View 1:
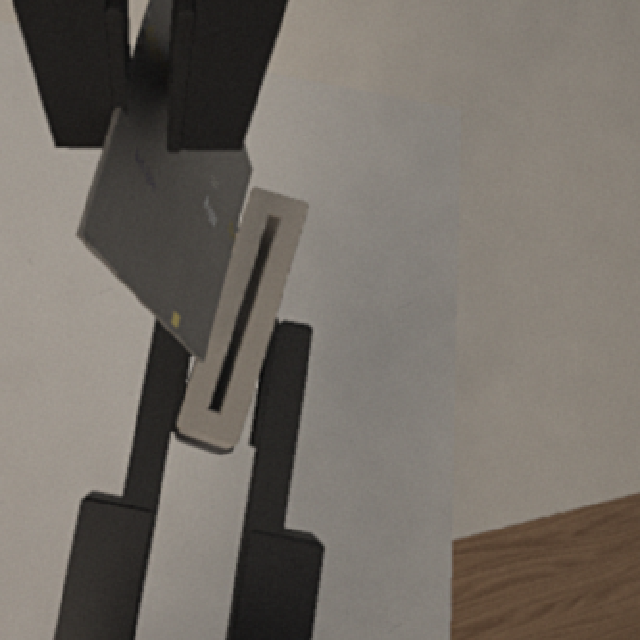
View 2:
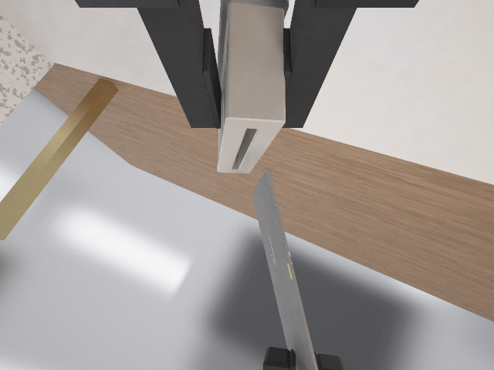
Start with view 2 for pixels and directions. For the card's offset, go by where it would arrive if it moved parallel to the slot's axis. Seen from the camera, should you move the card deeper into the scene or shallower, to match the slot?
Shallower
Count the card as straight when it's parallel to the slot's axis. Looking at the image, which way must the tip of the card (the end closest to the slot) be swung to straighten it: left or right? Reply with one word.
right
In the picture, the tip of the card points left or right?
left
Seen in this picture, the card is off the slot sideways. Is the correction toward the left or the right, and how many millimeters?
Toward the left, 7 mm
